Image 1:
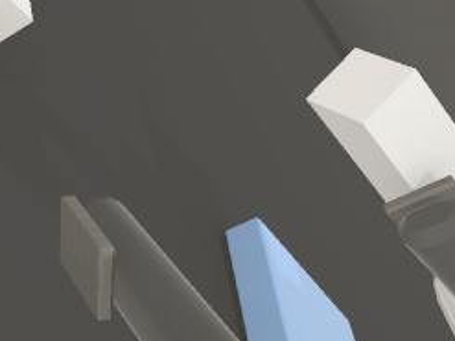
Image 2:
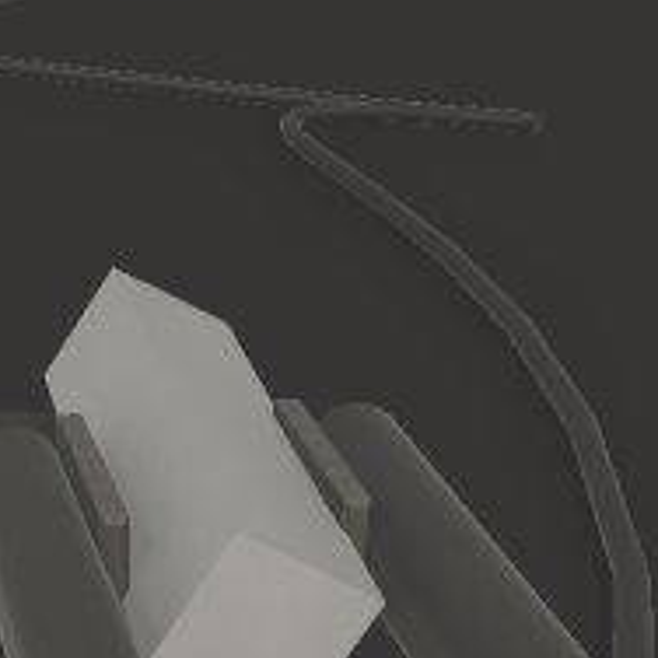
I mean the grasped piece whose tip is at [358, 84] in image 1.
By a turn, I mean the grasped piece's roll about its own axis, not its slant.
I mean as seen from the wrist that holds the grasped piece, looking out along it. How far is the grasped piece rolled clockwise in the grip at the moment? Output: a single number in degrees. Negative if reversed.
30.9
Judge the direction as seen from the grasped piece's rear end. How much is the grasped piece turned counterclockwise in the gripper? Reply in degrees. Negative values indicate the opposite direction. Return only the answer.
-30.9
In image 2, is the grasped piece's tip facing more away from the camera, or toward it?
away
